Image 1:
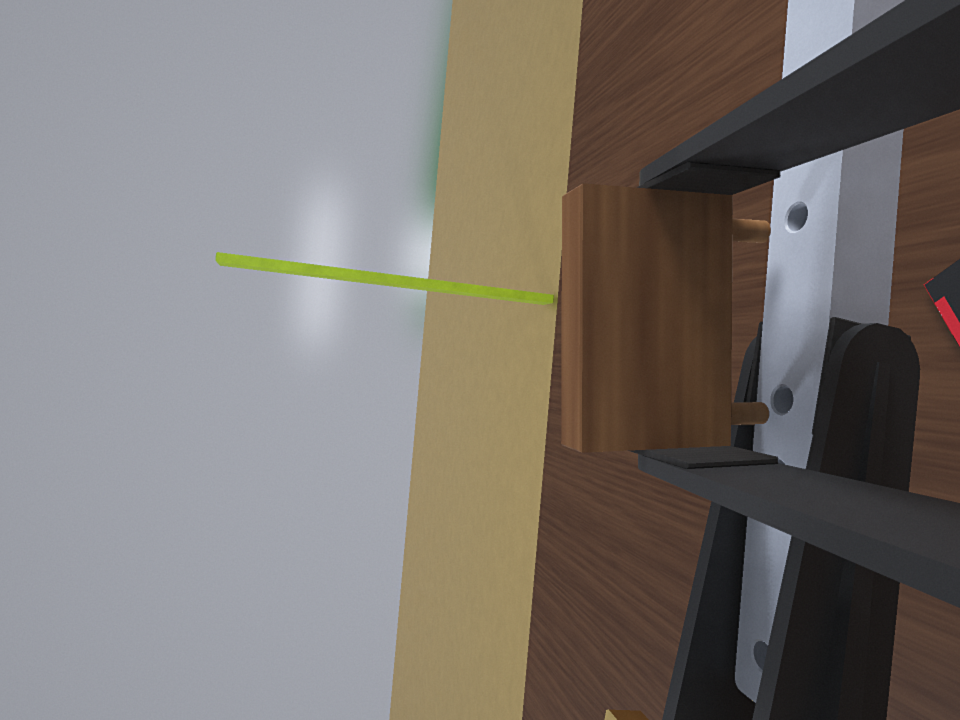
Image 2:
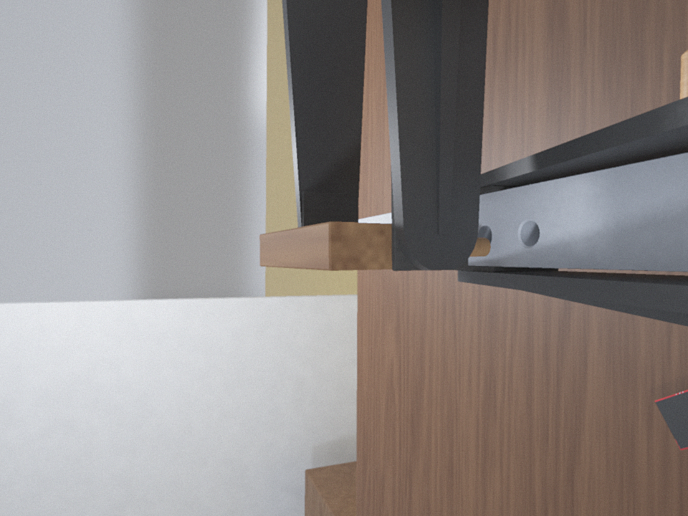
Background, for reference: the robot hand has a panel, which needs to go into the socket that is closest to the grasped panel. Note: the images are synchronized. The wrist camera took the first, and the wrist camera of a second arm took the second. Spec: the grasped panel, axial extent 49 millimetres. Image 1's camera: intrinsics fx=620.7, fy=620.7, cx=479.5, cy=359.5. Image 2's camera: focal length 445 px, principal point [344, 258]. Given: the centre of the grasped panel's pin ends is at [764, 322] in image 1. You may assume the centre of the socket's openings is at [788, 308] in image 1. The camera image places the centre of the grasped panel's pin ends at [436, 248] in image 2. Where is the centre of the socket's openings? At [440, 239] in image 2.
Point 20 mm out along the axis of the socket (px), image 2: [385, 239]
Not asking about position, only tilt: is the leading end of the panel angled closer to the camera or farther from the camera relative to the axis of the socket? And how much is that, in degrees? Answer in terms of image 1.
Farther, 0.8 degrees
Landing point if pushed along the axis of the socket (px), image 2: [447, 248]
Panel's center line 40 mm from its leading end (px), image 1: [609, 320]
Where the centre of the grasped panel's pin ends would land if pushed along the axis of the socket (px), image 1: [778, 324]
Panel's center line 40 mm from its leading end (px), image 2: [319, 248]
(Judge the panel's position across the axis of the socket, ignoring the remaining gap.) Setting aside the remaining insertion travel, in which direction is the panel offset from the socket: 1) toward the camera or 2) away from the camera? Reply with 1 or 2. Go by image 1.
2
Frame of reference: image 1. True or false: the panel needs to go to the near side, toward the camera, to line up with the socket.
True
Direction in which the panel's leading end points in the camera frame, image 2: [0.90, -0.01, 0.44]
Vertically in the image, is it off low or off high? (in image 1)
Low
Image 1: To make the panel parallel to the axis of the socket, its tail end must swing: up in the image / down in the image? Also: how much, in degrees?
Up, 4.7 degrees
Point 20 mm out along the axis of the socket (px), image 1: [714, 299]
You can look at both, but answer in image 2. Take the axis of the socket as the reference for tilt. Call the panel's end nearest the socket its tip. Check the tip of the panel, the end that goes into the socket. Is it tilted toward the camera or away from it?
Away from it
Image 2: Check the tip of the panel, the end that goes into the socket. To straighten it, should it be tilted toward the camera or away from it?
Toward the camera
